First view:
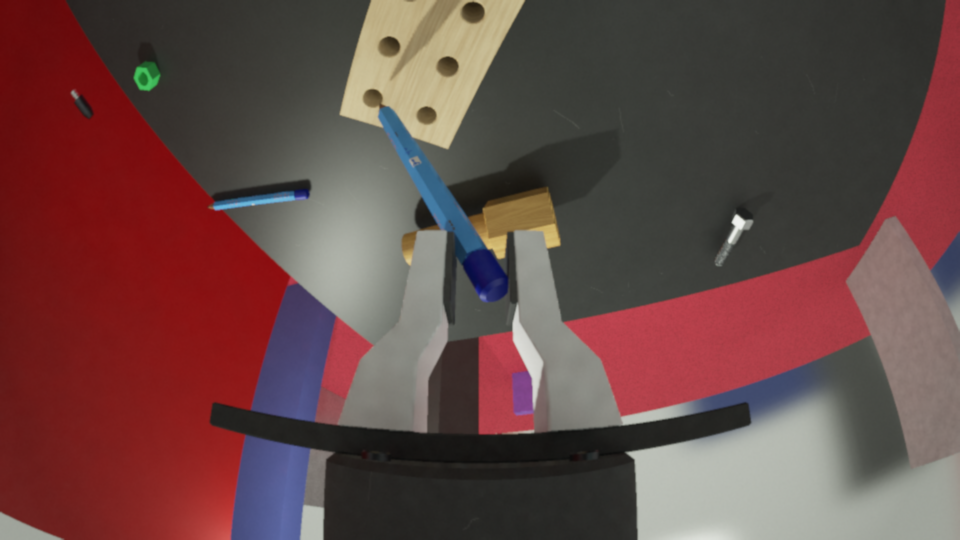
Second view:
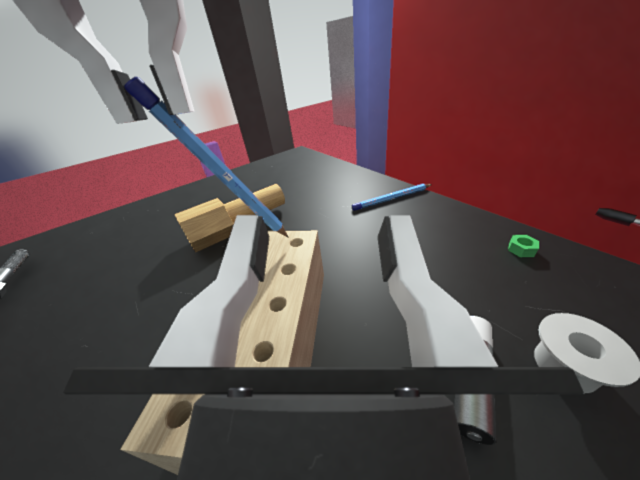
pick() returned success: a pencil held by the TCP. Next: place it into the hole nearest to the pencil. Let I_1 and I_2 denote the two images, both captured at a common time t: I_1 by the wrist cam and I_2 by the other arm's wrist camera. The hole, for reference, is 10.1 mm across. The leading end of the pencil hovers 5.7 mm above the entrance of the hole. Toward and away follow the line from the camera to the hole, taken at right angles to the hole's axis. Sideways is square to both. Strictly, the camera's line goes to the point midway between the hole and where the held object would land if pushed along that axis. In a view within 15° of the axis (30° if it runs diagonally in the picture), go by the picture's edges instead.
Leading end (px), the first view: [380, 104]
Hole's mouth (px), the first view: [372, 98]
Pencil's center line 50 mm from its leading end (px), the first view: [409, 151]
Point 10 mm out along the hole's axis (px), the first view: [367, 107]
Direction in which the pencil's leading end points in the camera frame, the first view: [-0.43, -0.69, 0.59]
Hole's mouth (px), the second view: [296, 242]
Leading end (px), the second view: [288, 237]
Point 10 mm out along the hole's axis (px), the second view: [294, 232]
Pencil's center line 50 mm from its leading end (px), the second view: [241, 190]
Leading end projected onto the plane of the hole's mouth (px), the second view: [289, 243]
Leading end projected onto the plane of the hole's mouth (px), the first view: [382, 99]
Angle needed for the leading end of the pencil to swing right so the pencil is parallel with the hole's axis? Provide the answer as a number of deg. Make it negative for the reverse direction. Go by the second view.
-25
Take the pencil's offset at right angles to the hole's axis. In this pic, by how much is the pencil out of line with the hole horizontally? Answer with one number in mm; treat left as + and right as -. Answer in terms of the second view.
+5 mm
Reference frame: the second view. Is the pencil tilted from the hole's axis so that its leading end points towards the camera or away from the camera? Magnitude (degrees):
Away, 4 degrees
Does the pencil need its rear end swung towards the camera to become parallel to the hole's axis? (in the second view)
No
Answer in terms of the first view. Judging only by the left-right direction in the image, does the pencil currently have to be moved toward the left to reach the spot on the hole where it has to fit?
Yes
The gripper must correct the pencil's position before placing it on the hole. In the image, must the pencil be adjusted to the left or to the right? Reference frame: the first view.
To the left
